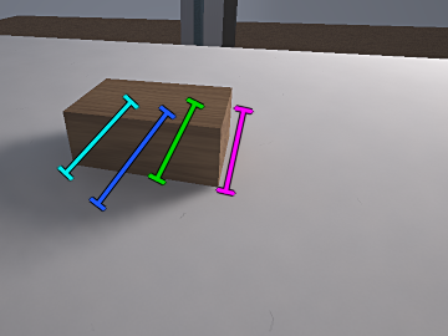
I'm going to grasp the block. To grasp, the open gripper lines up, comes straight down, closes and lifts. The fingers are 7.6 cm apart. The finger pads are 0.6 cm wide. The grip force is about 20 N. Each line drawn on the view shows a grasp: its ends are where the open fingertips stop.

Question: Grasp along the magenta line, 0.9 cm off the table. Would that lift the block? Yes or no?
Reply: No
